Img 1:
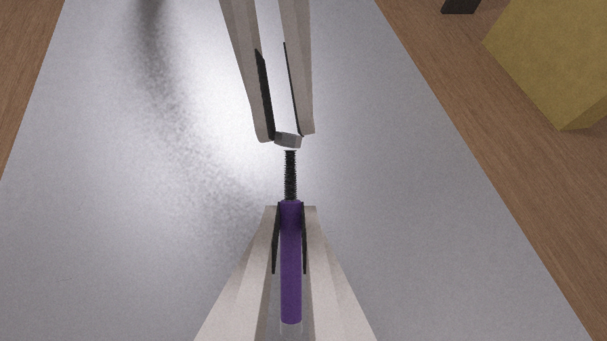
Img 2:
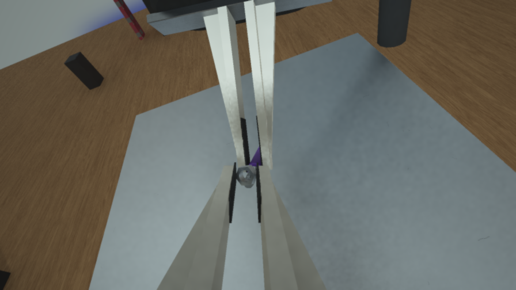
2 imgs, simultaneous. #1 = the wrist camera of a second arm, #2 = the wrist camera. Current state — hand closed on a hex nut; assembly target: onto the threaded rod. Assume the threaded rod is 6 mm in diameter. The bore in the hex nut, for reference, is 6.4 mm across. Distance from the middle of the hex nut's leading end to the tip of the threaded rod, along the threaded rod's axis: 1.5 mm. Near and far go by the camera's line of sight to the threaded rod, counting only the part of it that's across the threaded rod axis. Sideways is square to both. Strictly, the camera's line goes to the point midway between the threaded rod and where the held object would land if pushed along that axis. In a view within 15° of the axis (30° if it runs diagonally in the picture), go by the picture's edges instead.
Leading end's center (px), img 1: [286, 146]
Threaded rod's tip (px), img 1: [290, 149]
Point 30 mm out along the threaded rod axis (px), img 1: [289, 78]
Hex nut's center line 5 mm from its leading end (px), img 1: [289, 134]
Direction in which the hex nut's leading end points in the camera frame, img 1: [-0.20, 0.96, 0.18]
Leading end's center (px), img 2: [248, 174]
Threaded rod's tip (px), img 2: [248, 183]
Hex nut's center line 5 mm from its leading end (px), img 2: [244, 176]
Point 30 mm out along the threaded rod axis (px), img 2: [236, 210]
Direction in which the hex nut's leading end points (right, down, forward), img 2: [0.34, -0.13, 0.93]
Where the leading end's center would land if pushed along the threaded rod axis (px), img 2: [248, 173]
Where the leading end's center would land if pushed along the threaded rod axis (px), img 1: [286, 149]
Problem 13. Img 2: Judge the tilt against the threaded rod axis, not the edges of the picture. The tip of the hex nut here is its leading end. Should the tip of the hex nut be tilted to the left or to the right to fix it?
The tip should be tilted to the left.
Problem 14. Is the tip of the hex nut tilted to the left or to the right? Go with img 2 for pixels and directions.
The tip is tilted to the right.
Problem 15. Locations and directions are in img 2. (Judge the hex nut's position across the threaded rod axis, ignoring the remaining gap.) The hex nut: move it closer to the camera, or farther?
Farther
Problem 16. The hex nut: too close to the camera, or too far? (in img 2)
Too close
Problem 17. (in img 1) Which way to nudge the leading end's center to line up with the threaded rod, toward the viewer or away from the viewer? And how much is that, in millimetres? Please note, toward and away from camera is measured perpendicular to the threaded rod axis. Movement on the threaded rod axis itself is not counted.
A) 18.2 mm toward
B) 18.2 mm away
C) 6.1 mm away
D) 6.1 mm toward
C
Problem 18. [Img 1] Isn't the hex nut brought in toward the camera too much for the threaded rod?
Yes
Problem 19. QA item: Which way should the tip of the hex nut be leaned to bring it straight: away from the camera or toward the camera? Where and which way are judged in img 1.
The tip should be leaned 8° toward the camera.
